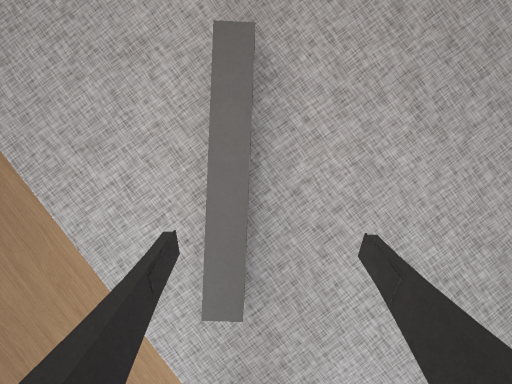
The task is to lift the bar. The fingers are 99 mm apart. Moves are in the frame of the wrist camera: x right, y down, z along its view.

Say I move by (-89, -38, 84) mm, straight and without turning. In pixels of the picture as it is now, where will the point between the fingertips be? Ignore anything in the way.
(169, 180)

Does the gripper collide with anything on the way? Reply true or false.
true
